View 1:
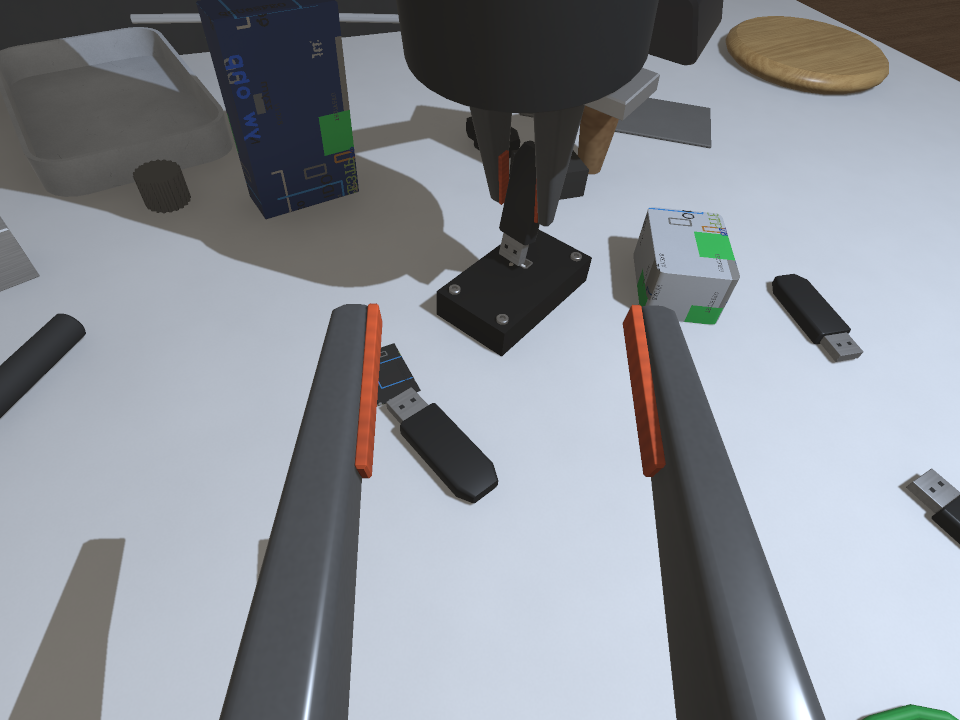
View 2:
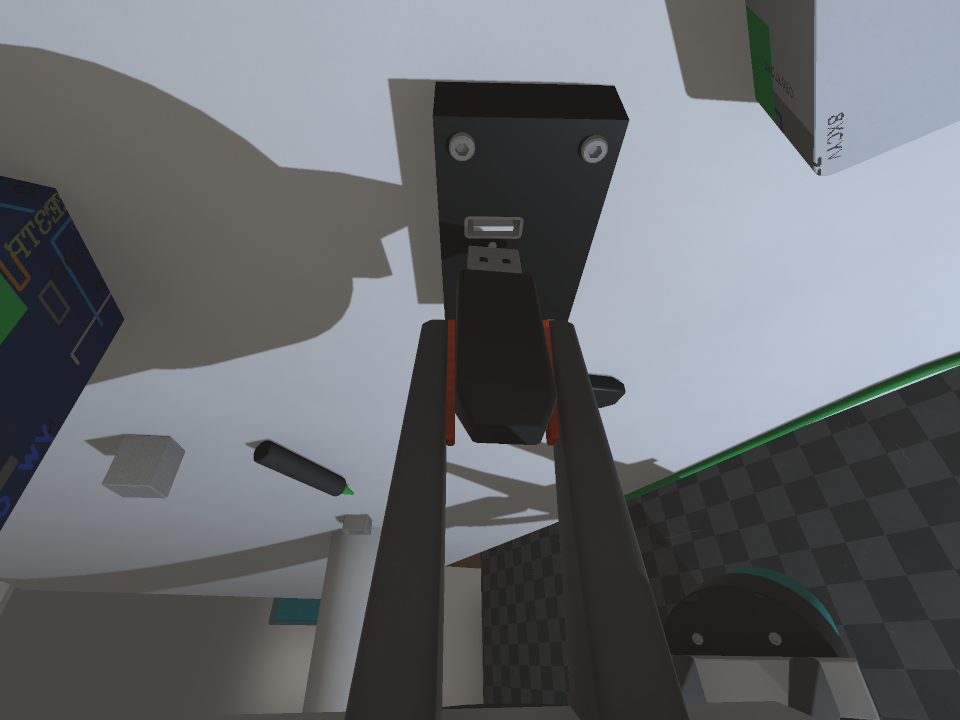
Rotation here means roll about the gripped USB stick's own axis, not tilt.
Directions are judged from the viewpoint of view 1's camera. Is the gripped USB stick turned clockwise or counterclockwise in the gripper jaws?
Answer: Clockwise

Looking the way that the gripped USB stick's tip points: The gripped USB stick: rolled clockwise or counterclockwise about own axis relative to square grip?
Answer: Clockwise

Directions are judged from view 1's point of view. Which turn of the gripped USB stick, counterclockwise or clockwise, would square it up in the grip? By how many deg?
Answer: 5° counterclockwise

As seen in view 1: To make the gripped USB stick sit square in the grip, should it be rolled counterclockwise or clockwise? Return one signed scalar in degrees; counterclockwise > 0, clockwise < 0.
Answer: +5

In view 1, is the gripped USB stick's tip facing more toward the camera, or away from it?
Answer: Away
